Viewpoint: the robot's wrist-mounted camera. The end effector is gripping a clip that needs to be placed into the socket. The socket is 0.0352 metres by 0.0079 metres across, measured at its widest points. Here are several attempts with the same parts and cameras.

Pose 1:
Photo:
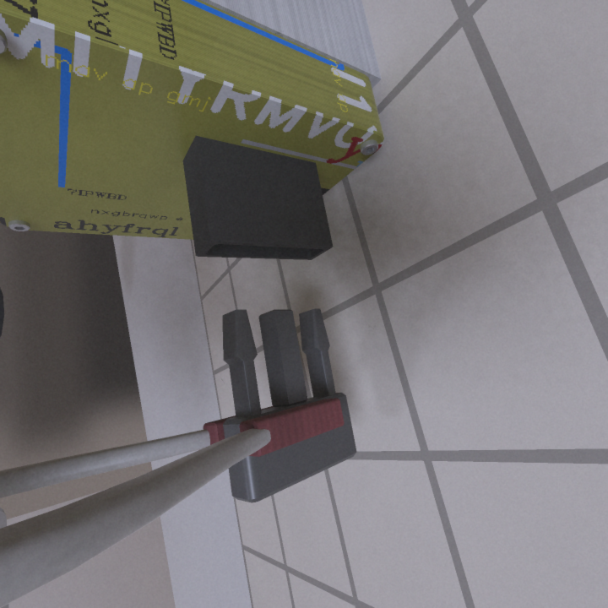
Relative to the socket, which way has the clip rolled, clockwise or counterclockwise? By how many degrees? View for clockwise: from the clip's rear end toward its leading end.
9 degrees clockwise

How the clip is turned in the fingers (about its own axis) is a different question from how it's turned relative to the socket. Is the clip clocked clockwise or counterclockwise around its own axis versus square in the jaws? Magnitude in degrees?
0 degrees

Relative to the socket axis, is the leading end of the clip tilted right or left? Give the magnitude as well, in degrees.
1 degree right

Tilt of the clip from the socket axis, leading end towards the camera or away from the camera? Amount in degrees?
0 degrees

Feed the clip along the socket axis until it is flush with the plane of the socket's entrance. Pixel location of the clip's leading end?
[265, 254]

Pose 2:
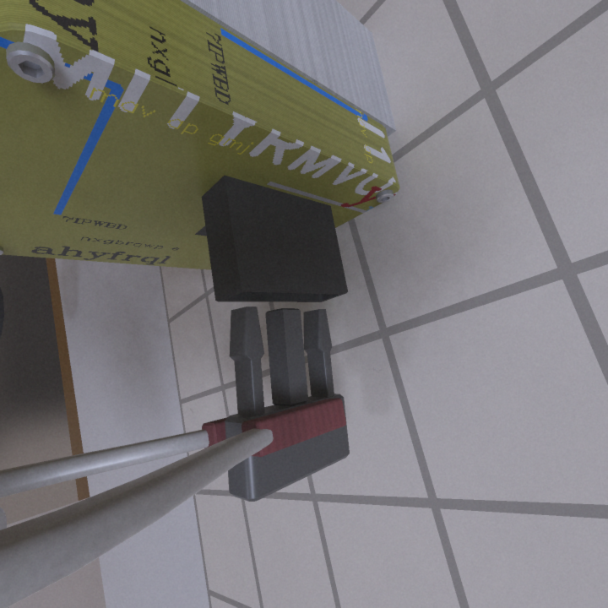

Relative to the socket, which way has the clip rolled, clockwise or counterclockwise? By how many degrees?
4 degrees clockwise

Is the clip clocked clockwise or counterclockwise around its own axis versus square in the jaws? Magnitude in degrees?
4 degrees clockwise

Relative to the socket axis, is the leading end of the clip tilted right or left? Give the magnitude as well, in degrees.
5 degrees right

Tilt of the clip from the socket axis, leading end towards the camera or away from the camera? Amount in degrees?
3 degrees towards

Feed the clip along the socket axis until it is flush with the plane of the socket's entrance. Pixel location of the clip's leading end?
[281, 299]

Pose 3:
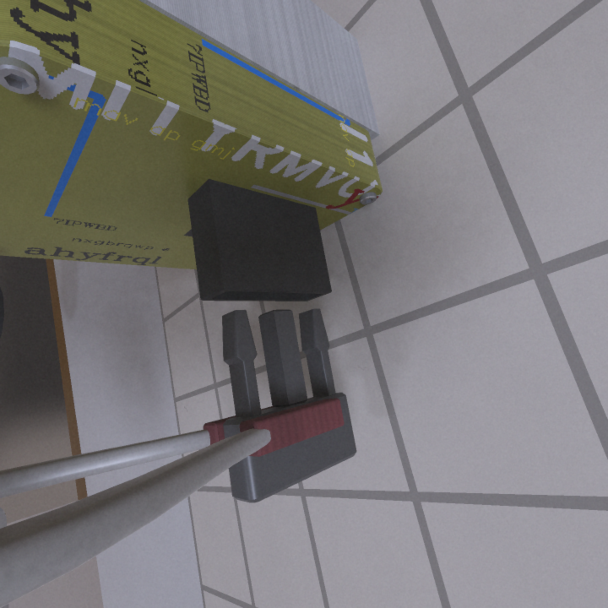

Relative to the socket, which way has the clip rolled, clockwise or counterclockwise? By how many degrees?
0 degrees

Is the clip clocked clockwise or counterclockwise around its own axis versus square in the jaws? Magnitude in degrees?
0 degrees

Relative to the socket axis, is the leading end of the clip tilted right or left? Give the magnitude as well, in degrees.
0 degrees

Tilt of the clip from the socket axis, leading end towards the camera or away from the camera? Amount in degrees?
0 degrees

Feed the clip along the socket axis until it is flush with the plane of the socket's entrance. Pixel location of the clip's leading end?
[272, 296]

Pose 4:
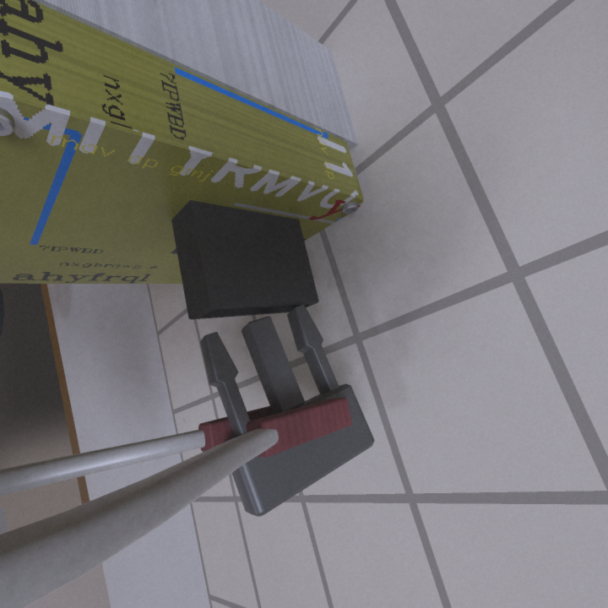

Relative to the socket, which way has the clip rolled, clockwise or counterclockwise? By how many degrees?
16 degrees counterclockwise

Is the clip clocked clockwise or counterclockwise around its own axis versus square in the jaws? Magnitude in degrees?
15 degrees counterclockwise

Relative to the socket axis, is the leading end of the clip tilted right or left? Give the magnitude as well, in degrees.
10 degrees left

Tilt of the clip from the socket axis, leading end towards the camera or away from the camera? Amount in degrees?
1 degree away

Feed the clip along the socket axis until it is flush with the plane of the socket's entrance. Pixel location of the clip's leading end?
[252, 310]

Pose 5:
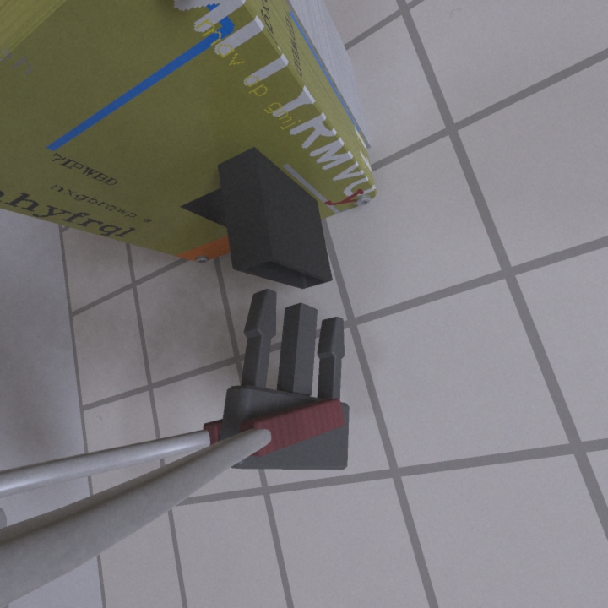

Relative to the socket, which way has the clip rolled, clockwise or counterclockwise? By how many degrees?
20 degrees counterclockwise

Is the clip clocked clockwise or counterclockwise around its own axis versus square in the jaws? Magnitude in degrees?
0 degrees

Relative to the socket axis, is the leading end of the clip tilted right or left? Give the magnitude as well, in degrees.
14 degrees right

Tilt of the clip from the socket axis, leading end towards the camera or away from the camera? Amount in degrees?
11 degrees away

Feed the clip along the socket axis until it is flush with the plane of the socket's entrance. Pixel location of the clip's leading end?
[296, 280]

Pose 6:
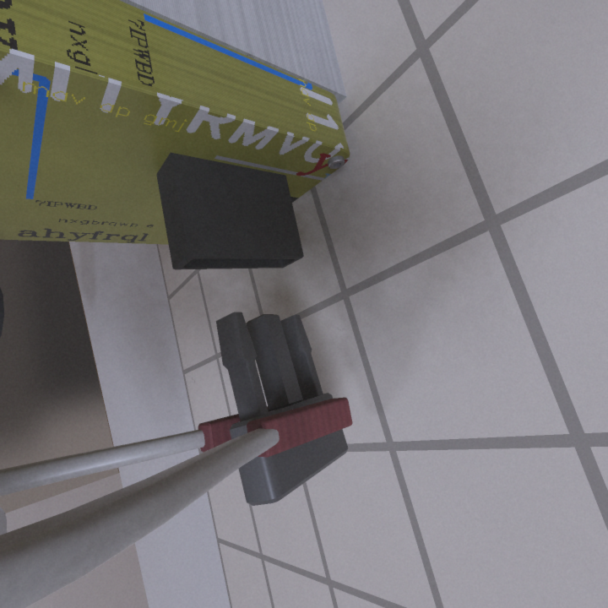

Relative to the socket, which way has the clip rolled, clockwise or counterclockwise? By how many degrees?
19 degrees clockwise

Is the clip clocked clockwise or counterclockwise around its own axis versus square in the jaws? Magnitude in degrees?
14 degrees clockwise

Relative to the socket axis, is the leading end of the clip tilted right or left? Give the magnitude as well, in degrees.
4 degrees left

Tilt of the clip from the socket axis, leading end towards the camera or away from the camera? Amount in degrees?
7 degrees away

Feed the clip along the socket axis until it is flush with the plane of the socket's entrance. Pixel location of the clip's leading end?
[250, 260]

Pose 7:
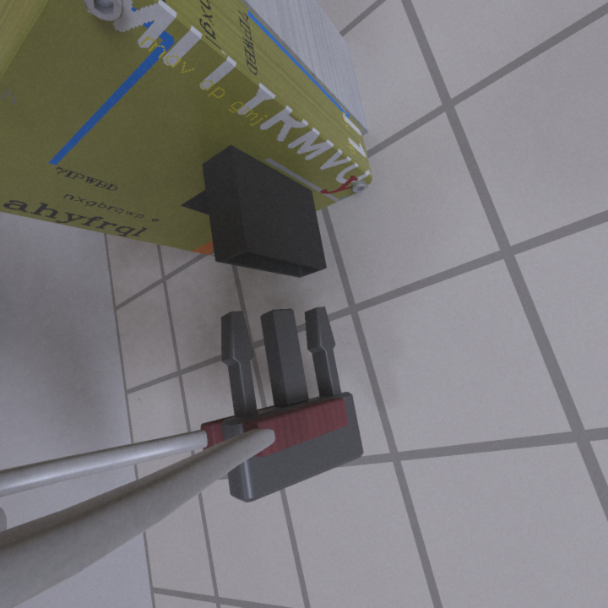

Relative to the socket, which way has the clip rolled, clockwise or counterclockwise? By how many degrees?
20 degrees counterclockwise

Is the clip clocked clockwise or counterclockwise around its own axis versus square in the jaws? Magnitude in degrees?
8 degrees counterclockwise

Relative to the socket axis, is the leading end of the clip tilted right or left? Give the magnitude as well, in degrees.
0 degrees

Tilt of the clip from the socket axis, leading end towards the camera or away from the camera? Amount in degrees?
0 degrees

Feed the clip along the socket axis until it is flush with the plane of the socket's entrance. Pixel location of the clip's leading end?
[268, 263]

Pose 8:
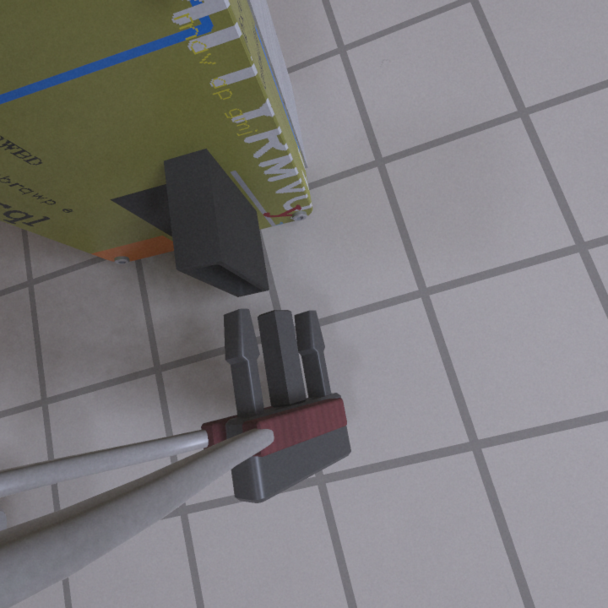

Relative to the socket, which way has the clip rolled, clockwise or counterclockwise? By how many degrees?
30 degrees counterclockwise

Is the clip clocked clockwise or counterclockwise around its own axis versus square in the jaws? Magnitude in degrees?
6 degrees clockwise

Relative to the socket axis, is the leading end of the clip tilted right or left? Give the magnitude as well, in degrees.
0 degrees

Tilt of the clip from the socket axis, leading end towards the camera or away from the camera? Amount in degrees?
0 degrees

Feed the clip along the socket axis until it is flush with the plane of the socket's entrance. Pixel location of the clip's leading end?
[268, 277]
